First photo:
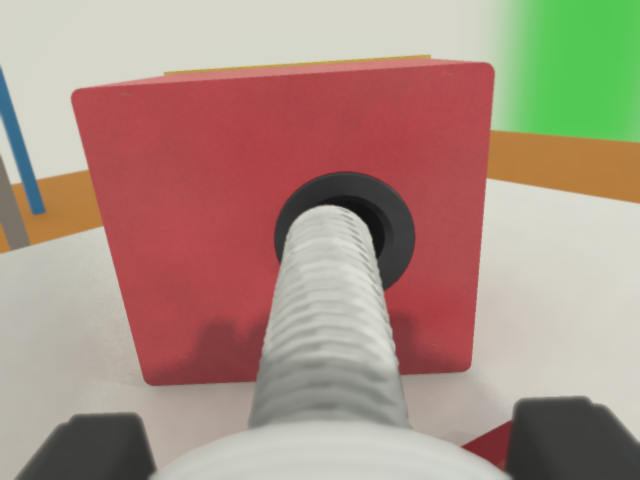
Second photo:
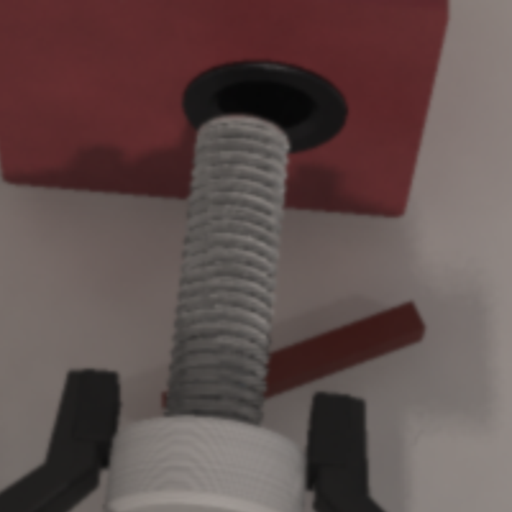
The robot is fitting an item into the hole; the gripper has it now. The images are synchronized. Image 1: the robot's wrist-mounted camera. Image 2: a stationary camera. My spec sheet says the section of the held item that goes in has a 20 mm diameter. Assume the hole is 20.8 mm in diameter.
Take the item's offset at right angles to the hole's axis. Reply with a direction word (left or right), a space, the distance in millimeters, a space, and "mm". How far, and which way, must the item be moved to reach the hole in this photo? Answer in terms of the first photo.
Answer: right 3.9 mm

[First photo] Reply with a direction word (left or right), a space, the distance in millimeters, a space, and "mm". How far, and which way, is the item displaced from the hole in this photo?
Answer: left 3.9 mm

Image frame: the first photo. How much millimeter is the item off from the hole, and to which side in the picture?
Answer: 3.9 mm to the left

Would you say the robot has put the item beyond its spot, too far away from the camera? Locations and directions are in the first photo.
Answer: No

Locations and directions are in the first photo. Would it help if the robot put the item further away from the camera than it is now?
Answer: Yes

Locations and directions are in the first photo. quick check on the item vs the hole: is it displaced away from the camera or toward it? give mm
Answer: toward the camera, 3.8 mm

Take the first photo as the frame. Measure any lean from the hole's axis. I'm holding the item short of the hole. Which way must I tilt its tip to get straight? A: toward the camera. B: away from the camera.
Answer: B
